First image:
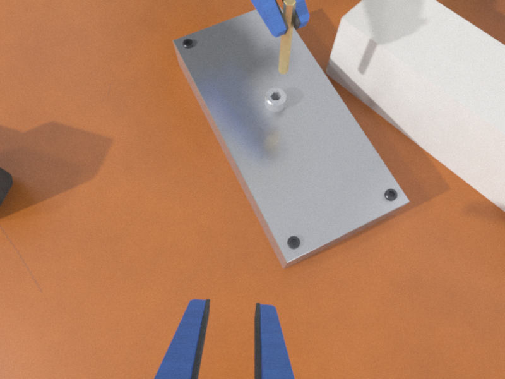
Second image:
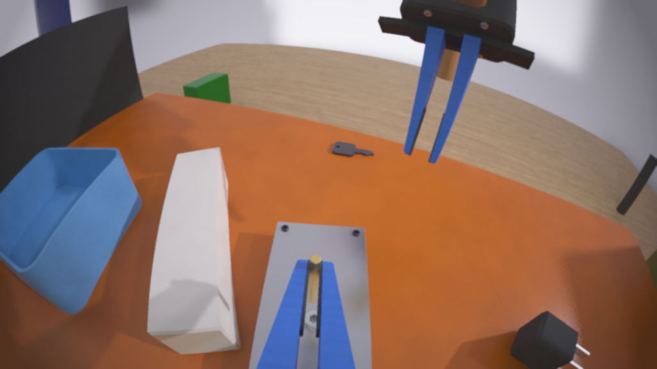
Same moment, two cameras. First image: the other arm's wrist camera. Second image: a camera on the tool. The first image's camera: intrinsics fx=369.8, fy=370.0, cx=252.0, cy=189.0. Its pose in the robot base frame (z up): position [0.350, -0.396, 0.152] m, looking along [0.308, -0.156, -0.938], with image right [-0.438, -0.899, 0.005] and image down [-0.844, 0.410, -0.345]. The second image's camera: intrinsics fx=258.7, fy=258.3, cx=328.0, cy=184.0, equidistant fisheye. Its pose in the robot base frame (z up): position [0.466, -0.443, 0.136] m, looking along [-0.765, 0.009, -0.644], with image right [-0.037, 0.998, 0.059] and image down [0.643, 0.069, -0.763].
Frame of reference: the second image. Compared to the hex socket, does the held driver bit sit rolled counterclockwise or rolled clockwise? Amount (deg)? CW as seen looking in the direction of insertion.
Hard to tell from this view: probably between 22 degrees clockwise and 8 degrees counterclockwise. A closer look or another angle would help.

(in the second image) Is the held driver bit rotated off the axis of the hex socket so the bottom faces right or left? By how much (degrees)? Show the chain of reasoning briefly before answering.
Bottom at [312, 300]
30 mm back along its center line: [315, 261]
If it were straight, that would be at [313, 260]
The difference has a component of 2.3 px right
At about 3.29 px/mm, that's 2.3 / 3.29 = 0.7 mm
Its top leans asin(0.7 / 30) = 1° that way, so its bottom points left
So: 1 degree left

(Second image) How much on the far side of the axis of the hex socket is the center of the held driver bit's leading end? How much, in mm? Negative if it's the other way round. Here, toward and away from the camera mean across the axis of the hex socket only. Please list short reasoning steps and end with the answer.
The second image: bottom at [312, 300], hex socket at [313, 318]
The first image: bottom at [283, 70], hex socket at [275, 95]
Let g be the gap along the axis, d the offset away from the second image's camera, and s the offset to the right in the second image
s ≈ -0.9 mm
In the second image it looks 7.4 mm out along the axis: 0.34 g + 0.94 d + 0.01 s = 7.4
In the first image it looks 9.1 mm out along the axis: 0.57 g - 0.67 d - 0.47 s = 9.1
Solving: g = 17.2 mm, d = 1.7 mm
So: 1.7
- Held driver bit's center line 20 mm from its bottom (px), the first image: [287, 30]
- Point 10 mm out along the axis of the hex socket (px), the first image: [277, 80]
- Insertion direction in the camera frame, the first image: [-0.01, 0.35, 0.94]
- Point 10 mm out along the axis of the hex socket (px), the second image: [314, 310]
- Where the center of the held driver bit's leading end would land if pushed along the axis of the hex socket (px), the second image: [311, 315]
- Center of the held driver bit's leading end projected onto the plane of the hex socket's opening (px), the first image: [279, 97]

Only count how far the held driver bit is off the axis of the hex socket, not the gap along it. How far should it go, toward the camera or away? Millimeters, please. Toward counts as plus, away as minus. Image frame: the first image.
-0.8 mm

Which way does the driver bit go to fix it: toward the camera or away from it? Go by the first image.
Away from the camera, 0.8 mm.
